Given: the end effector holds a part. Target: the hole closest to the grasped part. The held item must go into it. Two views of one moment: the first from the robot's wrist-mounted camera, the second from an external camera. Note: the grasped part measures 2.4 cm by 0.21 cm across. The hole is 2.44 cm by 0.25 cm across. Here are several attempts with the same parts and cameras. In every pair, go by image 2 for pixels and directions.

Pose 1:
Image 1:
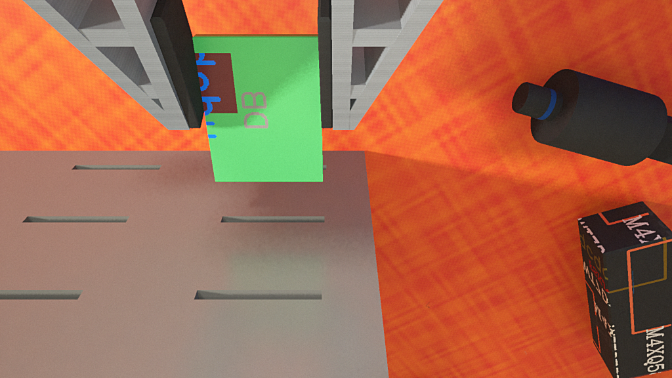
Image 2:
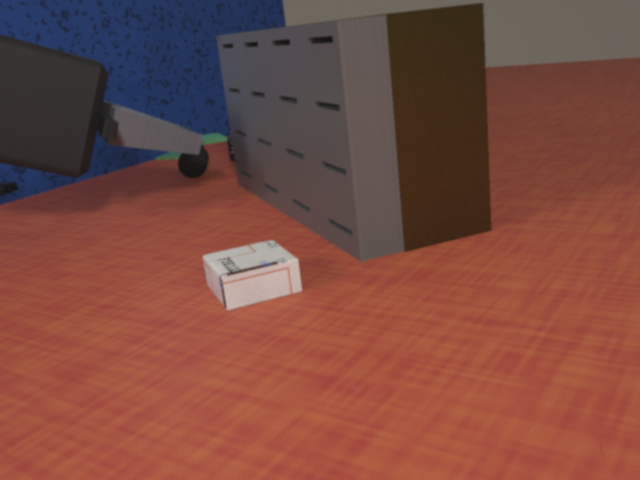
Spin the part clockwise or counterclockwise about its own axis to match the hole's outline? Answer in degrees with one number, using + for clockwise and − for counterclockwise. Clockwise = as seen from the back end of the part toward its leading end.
0
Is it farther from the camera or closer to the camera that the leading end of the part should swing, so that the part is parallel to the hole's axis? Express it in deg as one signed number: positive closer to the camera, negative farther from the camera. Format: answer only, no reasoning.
0
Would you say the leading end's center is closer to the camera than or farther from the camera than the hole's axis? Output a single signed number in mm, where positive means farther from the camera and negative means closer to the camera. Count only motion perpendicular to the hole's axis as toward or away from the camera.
0.0
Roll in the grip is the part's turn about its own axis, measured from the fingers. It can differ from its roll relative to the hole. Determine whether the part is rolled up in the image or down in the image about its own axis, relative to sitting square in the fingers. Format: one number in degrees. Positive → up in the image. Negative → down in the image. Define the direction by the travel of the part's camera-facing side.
0
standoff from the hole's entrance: 11.0 mm

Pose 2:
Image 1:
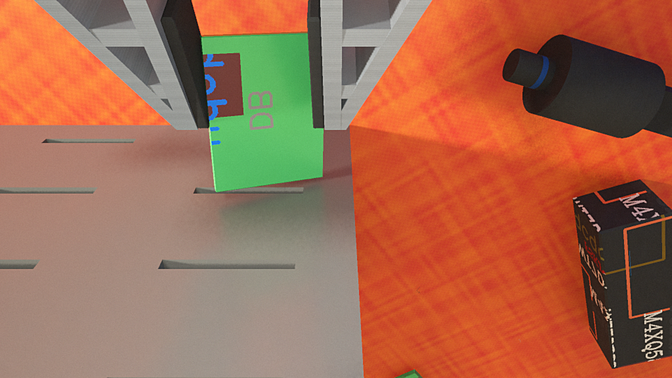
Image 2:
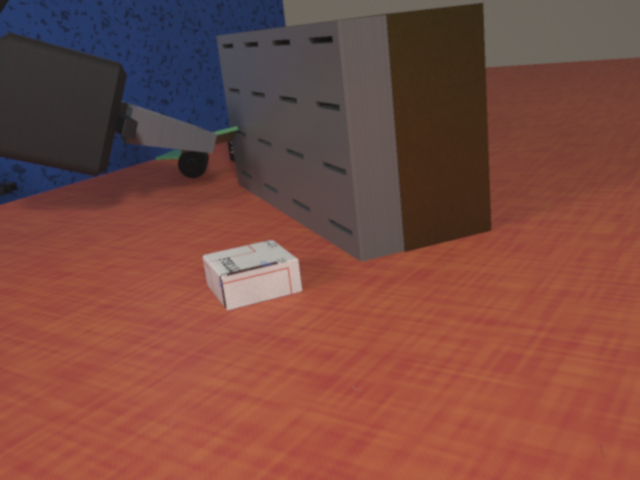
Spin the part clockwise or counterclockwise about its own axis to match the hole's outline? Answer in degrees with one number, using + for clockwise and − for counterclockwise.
21
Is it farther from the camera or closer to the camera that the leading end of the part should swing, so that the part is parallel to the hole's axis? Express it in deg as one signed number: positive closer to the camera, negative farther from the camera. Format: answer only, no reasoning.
-2
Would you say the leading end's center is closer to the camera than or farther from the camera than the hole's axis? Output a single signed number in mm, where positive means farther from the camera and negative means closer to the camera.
4.9
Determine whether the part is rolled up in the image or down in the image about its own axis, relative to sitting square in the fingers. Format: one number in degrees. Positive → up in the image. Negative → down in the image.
22
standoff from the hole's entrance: 2.0 mm
